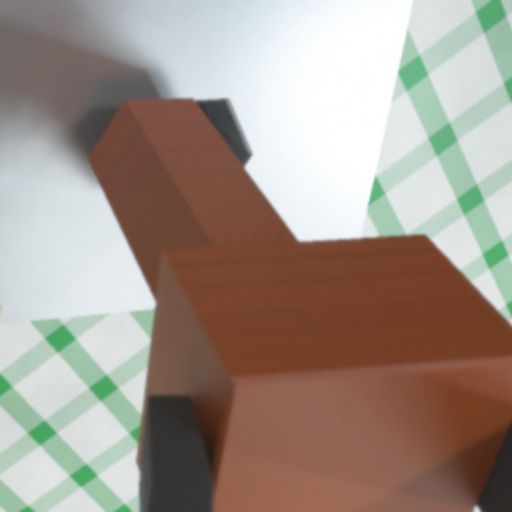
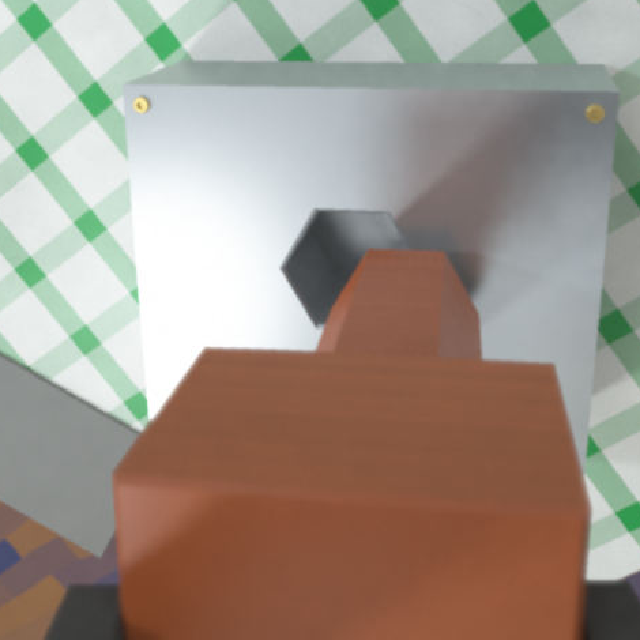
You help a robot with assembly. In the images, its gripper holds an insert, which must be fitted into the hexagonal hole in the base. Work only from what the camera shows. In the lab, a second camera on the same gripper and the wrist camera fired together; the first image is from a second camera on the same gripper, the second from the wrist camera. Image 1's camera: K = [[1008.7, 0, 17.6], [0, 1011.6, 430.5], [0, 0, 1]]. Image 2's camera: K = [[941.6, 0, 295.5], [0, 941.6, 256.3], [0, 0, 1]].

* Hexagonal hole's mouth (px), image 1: [189, 158]
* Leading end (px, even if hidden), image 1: [152, 154]
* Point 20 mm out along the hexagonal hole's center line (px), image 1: [213, 182]
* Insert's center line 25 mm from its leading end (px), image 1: [174, 192]
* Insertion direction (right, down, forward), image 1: [-0.21, -0.57, 0.80]
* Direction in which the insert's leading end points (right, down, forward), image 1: [-0.15, -0.63, 0.76]
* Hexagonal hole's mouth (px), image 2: [351, 272]
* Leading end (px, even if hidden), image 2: [404, 310]
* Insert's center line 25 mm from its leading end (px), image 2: [399, 342]
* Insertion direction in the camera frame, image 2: [0.22, -0.33, 0.92]
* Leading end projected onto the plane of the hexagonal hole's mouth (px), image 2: [409, 296]
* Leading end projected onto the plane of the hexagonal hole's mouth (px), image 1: [141, 142]
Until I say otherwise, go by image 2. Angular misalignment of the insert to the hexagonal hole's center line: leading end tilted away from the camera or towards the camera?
Away
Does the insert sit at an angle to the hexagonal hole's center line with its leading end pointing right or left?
Left
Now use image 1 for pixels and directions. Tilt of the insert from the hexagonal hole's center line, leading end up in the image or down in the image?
Up
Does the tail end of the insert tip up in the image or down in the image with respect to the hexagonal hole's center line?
Down
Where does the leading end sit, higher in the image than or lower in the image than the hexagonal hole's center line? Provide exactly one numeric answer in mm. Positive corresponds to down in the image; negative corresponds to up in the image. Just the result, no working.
-6.3
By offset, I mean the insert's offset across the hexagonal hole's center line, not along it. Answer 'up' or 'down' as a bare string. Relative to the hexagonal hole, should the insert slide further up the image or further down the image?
down
